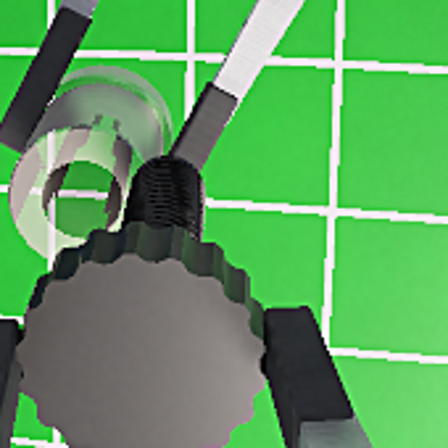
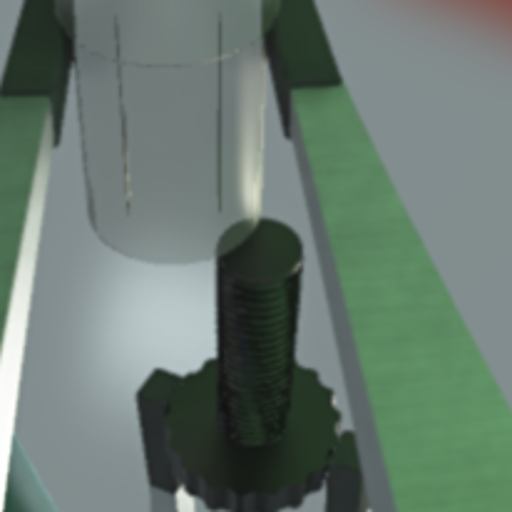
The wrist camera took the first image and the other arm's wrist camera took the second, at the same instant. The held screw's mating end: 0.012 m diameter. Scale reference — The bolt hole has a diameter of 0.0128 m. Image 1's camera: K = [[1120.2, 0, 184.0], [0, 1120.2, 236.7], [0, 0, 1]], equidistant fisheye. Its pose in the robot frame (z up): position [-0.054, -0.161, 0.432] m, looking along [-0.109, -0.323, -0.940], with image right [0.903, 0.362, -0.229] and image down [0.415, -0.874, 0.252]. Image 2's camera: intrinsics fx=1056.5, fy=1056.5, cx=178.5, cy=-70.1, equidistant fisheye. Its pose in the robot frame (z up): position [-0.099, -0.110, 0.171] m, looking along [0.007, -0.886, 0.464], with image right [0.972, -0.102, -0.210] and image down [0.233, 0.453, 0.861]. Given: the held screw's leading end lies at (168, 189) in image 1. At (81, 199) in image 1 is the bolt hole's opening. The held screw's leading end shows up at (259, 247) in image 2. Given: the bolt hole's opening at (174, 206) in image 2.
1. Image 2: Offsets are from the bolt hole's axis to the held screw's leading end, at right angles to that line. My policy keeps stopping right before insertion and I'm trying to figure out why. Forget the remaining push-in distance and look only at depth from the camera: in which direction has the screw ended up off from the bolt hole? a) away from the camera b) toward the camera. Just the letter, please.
b
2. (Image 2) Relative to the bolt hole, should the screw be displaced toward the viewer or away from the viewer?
Away from the viewer
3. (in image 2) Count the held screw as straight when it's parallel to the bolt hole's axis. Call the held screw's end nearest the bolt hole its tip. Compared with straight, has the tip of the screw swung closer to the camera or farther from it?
closer
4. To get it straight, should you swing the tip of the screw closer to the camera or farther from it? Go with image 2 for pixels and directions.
farther
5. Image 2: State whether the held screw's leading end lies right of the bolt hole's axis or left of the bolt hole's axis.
right
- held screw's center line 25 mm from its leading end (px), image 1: (156, 260)
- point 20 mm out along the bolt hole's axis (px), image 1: (67, 244)
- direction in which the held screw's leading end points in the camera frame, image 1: [0.05, -0.42, 0.91]
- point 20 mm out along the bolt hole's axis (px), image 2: (177, 304)
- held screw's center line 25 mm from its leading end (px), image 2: (255, 354)
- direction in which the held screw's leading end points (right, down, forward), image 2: [-0.03, -0.84, -0.54]
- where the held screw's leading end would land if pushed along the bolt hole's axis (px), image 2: (259, 244)
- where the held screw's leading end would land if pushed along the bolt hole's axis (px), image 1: (168, 188)
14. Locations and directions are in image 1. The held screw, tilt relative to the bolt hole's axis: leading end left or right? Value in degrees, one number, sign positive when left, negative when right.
-1
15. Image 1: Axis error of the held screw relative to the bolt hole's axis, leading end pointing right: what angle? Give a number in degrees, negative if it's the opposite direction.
1
